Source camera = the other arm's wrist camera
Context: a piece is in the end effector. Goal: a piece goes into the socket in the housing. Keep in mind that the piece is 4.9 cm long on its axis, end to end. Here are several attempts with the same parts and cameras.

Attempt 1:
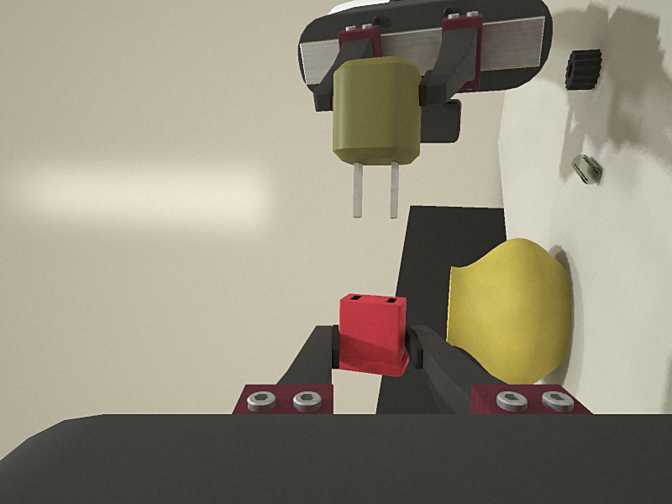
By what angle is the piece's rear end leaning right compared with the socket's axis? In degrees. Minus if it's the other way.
0.0
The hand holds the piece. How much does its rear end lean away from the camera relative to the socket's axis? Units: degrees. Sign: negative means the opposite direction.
0.0
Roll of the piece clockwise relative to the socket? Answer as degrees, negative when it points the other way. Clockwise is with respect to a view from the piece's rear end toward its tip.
0.0
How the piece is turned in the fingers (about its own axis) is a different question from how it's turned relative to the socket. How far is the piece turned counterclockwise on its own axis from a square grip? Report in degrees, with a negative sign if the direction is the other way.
0.0
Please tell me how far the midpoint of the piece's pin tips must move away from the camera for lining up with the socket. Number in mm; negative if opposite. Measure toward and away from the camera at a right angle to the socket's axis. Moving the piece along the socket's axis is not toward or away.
0.0
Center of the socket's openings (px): (373, 299)
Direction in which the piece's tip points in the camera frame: [-0.01, 1.00, 0.10]

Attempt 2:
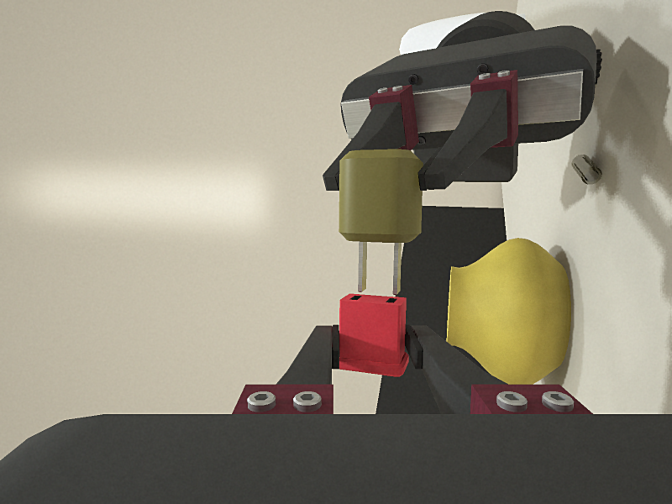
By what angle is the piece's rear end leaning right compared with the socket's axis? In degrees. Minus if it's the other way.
0.0
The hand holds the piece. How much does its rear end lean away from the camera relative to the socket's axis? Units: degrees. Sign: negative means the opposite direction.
0.0
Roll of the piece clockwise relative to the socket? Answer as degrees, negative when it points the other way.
0.5
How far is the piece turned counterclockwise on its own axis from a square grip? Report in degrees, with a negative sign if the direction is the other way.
12.0
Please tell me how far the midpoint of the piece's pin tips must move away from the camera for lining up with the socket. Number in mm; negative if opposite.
-6.2
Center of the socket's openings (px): (373, 299)
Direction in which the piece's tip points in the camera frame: [-0.01, 1.00, 0.10]

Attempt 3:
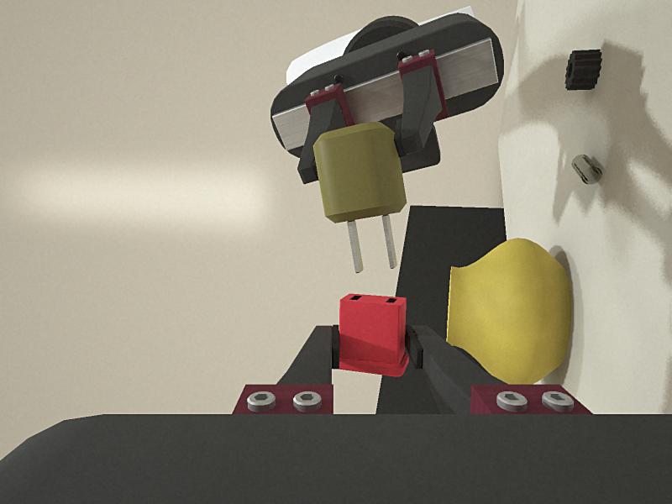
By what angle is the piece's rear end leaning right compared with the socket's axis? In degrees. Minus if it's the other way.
-10.6
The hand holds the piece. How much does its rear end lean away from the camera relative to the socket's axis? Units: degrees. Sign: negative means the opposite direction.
0.7
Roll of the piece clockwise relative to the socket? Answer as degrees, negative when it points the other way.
0.0
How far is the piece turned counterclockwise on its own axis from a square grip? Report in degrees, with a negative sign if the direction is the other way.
-0.2
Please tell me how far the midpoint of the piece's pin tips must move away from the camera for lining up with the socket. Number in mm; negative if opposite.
-5.5
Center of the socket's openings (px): (373, 299)
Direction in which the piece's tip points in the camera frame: [0.17, 0.98, 0.07]
